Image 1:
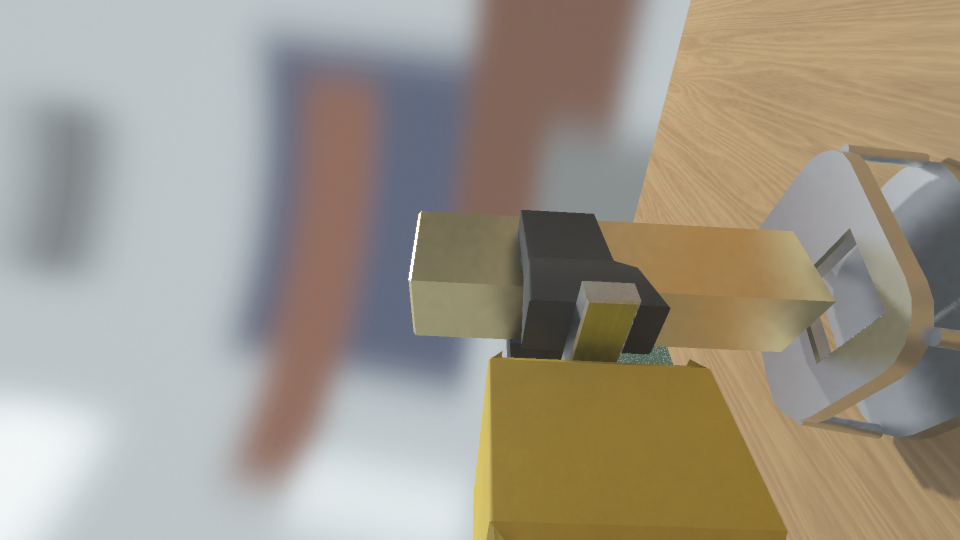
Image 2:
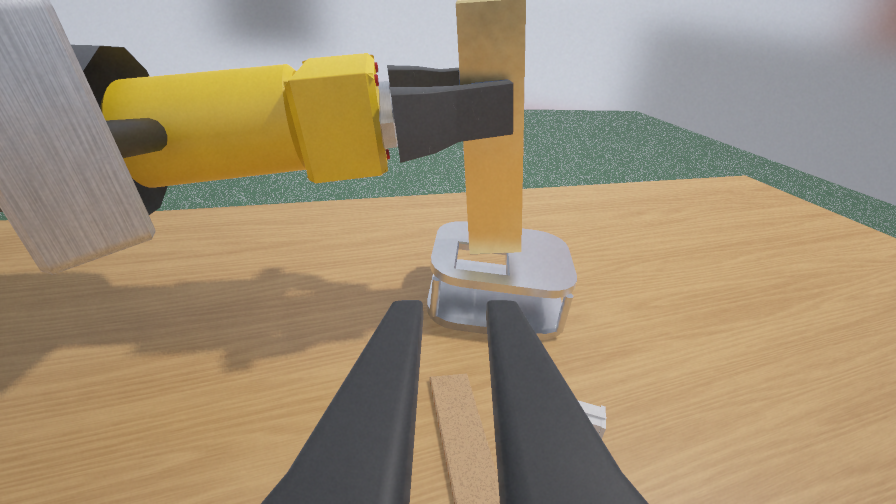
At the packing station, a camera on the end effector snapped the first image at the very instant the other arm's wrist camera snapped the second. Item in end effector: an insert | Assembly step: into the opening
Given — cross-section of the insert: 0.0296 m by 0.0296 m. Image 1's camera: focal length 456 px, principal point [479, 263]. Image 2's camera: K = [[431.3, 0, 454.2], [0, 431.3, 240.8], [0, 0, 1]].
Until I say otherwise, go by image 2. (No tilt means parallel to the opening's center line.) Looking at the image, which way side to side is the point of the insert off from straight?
Right
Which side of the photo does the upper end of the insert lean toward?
The left.
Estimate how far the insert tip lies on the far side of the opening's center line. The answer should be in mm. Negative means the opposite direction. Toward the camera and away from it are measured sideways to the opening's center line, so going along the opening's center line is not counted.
+8.0
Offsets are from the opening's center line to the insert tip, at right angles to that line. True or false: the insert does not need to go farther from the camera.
True
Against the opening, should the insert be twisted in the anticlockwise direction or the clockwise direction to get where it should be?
clockwise
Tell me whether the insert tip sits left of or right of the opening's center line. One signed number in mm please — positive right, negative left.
+5.2
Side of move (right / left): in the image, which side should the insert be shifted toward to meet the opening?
Left
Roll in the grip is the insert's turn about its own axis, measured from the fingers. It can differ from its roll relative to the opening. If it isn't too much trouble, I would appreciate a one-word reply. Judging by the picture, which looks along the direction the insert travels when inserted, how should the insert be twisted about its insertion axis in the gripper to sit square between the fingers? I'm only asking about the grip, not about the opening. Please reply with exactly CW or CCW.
CCW
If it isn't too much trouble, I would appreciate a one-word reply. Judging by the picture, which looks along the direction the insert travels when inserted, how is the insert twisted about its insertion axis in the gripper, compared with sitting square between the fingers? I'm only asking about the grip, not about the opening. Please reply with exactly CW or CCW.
CW
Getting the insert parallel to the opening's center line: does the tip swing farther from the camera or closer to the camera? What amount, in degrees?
3 degrees closer
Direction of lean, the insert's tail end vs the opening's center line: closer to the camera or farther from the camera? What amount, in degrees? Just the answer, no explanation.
3 degrees closer
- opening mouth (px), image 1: [832, 297]
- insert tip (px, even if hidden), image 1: [789, 292]
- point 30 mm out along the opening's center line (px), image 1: [735, 282]
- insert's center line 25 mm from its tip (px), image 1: [718, 288]
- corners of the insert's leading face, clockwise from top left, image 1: [795, 234], [835, 301], [783, 348], [753, 285]
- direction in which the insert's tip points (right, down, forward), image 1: [1.00, 0.05, 0.03]
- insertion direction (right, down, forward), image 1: [0.98, 0.15, -0.10]
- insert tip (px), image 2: [493, 240]
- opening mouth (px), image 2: [482, 257]
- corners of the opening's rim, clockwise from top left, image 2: [459, 242], [506, 248], [508, 274], [455, 267]
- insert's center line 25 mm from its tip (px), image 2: [493, 203]
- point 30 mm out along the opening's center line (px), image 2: [489, 212]
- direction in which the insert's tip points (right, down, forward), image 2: [0.06, 0.85, 0.52]
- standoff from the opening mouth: 8.0 mm
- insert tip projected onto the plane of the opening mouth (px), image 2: [492, 252]
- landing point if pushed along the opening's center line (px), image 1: [814, 296]
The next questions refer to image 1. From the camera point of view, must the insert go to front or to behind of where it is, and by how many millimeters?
To front, 9.5 mm
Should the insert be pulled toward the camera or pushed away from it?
pulled
